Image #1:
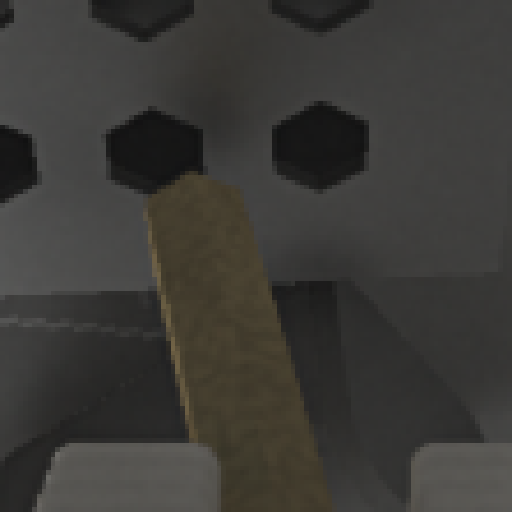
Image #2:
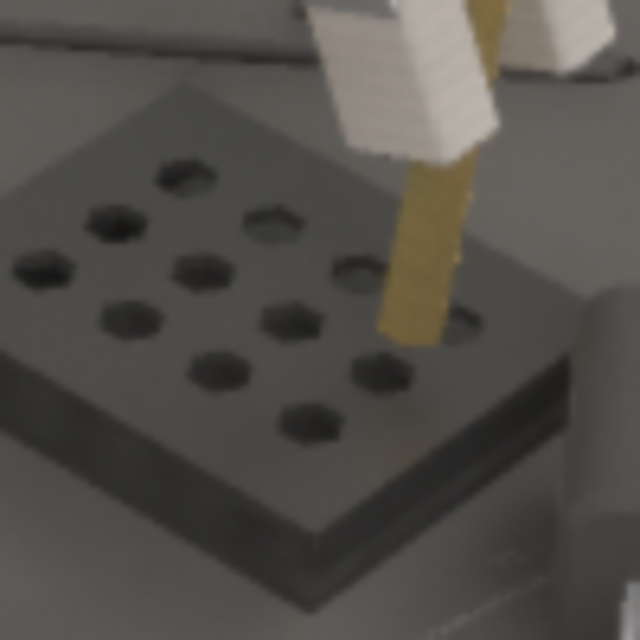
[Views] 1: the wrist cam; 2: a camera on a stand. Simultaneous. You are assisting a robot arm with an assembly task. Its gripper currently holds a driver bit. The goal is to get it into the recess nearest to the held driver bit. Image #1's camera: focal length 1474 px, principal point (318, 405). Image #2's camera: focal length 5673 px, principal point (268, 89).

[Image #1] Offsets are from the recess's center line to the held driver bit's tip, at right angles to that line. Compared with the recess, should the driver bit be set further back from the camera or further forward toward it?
Further forward
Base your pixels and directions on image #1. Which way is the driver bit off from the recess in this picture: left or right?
right
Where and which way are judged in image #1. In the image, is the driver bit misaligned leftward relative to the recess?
No
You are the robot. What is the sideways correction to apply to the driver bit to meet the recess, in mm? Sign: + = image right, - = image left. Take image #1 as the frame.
-2.7 mm
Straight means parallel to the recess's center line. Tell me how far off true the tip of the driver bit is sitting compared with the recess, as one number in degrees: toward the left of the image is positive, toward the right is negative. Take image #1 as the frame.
8°
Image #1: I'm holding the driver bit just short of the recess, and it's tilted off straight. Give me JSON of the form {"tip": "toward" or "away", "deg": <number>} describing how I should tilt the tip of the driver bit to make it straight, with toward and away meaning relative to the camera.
{"tip": "away", "deg": 2}
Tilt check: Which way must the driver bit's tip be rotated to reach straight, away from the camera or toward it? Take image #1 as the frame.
The tip must be rotated 2° away from the camera.
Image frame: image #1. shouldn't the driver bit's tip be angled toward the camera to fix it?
no
